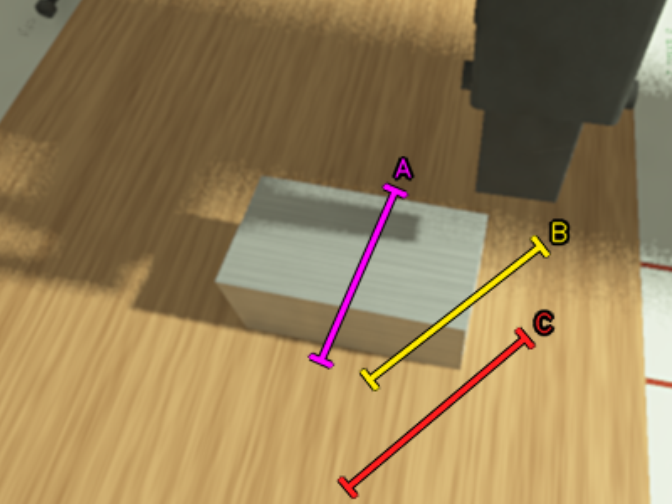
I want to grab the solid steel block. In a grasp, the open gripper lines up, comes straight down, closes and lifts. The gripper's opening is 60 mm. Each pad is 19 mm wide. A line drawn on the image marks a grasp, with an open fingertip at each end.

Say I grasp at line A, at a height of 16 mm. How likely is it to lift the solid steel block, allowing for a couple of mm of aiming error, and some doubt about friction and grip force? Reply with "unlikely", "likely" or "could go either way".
likely
